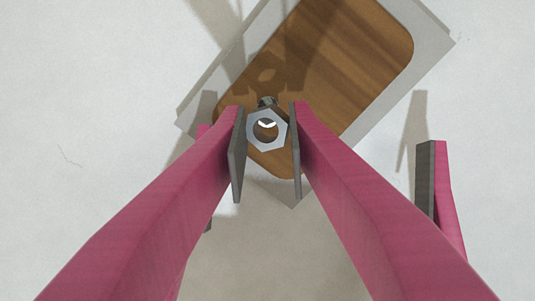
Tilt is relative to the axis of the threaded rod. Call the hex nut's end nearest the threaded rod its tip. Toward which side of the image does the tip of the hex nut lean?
Right
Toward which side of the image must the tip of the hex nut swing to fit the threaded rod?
Left
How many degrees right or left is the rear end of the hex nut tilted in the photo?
13° left.
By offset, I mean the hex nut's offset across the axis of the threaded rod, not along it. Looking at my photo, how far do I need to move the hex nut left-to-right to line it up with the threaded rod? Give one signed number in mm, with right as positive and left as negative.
-1.2 mm
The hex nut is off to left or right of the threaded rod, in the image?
Right
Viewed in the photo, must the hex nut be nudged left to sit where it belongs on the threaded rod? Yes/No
Yes
